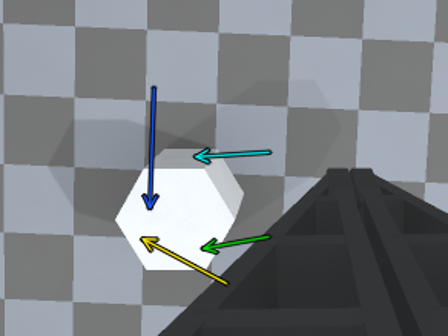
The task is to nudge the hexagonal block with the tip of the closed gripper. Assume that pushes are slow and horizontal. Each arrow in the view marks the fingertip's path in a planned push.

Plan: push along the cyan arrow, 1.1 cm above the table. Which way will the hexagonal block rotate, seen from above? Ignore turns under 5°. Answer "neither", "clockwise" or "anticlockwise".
anticlockwise
